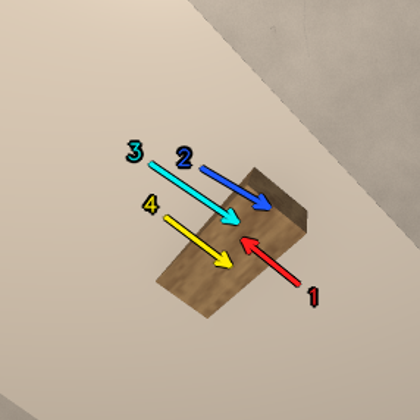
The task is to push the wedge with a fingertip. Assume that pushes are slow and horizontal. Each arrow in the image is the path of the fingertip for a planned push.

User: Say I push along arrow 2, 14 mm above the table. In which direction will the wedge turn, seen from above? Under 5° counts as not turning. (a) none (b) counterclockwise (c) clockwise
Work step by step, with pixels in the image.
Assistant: The push goes from (202, 168) to (268, 207).
In the image, it goes mostly right.
The center of mass is at (241, 238).
The push's line passes above the center of mass.
Pushing right, above the center of mass, turns it clockwise.
Answer: c
